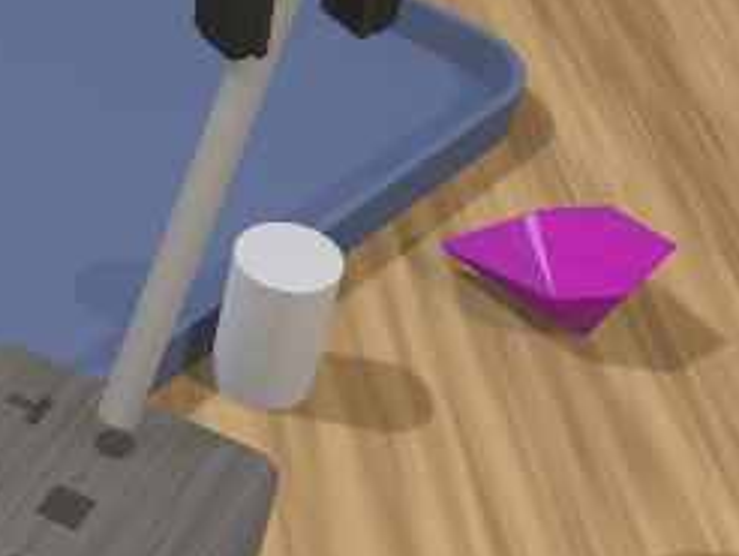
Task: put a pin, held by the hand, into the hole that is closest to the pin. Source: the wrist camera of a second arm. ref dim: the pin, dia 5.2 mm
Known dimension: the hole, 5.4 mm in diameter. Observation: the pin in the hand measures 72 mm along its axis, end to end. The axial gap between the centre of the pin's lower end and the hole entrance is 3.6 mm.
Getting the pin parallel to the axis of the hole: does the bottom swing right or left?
right
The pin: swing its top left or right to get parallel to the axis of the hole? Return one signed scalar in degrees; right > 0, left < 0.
-12
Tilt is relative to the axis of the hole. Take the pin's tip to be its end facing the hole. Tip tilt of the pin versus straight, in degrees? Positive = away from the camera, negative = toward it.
-29°
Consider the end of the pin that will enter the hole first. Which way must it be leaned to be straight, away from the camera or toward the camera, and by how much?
Away from the camera, 29°
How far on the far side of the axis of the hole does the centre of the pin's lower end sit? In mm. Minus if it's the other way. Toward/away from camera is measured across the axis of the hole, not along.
0
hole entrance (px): (114, 444)
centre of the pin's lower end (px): (115, 420)
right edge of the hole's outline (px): (135, 447)
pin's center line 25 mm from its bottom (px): (186, 235)
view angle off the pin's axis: 76°
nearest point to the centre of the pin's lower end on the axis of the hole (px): (117, 423)
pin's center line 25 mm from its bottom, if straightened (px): (139, 267)
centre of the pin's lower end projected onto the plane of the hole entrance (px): (112, 441)
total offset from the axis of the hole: 1 mm
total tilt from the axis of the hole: 31°
